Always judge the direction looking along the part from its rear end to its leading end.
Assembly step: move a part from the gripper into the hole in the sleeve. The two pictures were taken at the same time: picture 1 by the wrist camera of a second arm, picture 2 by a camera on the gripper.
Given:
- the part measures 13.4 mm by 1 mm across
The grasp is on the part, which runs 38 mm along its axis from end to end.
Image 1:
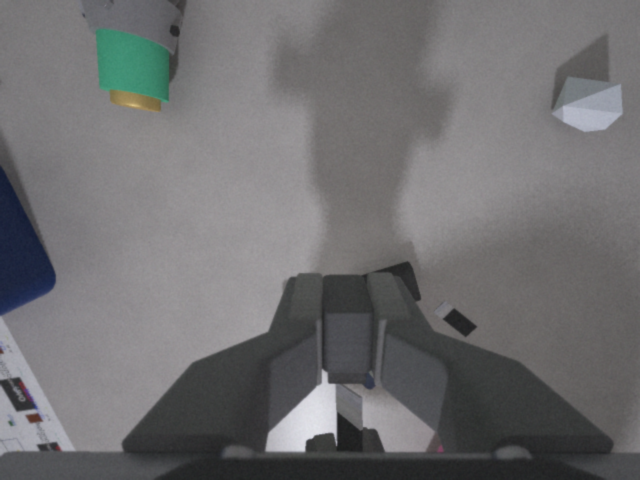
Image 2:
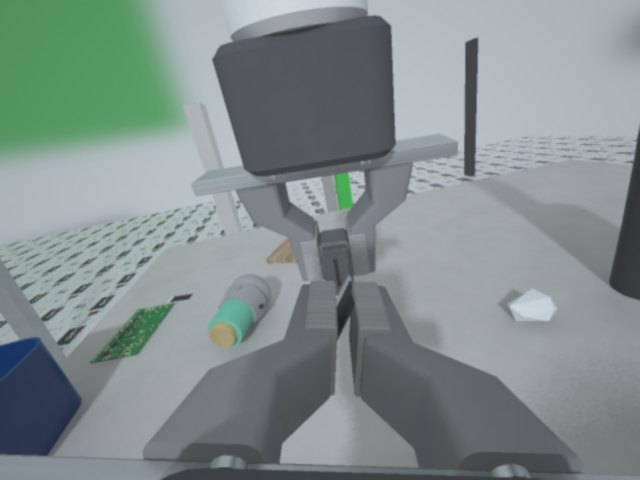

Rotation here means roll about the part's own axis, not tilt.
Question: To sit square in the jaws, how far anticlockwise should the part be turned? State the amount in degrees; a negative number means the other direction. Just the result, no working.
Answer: +24

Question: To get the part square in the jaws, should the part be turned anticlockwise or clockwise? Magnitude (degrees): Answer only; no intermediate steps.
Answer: Anticlockwise, 24°
